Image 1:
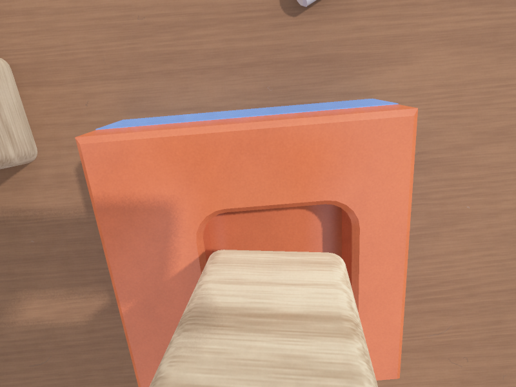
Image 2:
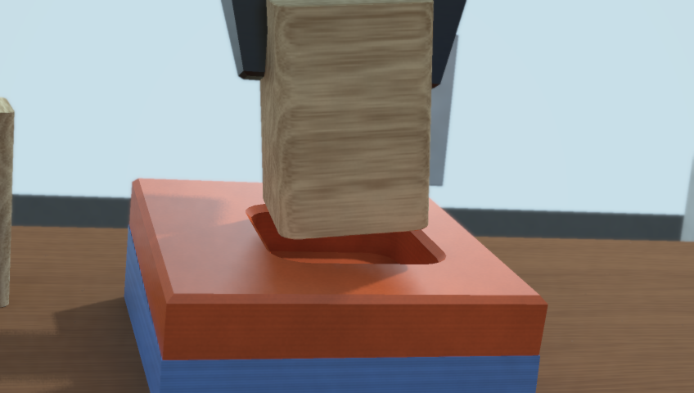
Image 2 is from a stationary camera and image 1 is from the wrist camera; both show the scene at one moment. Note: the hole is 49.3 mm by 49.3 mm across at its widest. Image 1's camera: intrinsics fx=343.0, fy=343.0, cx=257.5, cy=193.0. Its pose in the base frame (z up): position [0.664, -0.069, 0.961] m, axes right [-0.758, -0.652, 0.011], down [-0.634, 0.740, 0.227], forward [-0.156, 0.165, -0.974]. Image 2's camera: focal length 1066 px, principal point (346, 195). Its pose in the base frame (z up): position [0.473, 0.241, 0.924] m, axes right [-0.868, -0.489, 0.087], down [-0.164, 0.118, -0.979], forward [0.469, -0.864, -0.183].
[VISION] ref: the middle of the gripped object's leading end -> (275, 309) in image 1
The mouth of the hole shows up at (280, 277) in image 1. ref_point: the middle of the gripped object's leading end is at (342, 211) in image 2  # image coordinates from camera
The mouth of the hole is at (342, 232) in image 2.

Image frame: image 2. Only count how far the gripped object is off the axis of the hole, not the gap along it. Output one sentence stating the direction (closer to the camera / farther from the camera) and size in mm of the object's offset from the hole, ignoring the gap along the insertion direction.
The object is 6.5 mm closer to the camera.
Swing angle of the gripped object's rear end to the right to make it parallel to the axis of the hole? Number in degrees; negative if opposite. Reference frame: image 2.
7
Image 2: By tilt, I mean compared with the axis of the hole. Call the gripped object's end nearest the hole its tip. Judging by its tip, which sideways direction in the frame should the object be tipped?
Left
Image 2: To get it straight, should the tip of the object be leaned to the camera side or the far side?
Lean it 2° to the camera side.
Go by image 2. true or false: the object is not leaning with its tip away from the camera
false
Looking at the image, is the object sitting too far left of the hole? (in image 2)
Yes
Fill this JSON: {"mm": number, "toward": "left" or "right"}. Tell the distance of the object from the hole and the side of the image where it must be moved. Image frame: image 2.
{"mm": 0.8, "toward": "right"}
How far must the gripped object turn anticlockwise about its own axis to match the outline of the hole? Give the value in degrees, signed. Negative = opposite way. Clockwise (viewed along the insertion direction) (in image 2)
3
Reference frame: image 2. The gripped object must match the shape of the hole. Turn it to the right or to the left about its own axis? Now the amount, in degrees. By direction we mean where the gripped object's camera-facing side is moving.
Right, 3°
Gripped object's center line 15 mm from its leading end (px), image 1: (272, 343)
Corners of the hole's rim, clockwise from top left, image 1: (198, 217), (353, 204), (352, 330), (217, 341)
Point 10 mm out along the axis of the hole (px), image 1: (283, 295)
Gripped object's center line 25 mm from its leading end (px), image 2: (342, 127)
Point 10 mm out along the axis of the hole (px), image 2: (346, 200)
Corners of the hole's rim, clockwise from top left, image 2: (247, 204), (395, 209), (448, 262), (279, 260)
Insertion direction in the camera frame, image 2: [-0.11, 0.95, 0.28]
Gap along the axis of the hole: 8.6 mm
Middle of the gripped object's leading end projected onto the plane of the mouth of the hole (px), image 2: (339, 238)
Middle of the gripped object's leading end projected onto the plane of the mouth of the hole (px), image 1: (274, 293)
